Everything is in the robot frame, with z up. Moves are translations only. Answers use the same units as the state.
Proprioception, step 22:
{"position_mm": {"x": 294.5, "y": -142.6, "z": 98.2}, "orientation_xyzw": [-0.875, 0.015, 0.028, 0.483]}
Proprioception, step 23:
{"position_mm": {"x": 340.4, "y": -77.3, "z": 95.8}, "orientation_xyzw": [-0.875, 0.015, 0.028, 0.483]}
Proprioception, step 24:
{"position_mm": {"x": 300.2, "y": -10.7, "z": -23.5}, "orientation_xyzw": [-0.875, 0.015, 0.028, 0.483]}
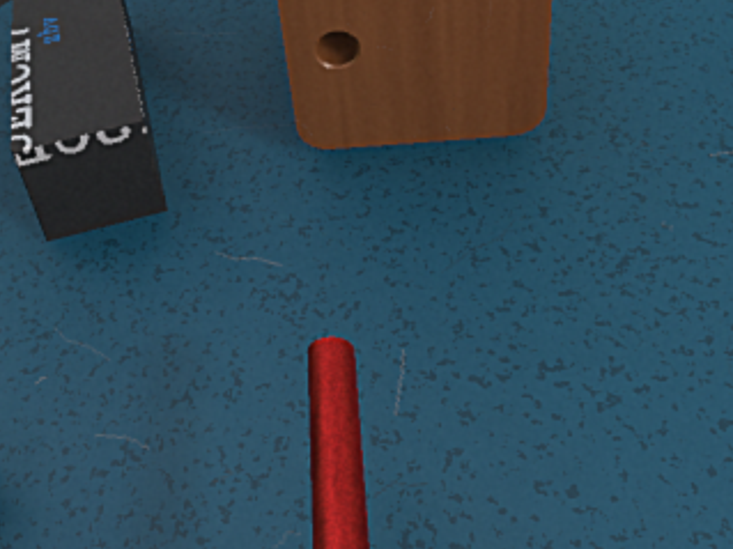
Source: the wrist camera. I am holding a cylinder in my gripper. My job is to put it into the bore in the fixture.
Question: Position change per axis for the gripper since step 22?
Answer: {"x": 5.7, "y": 131.9, "z": -121.7}
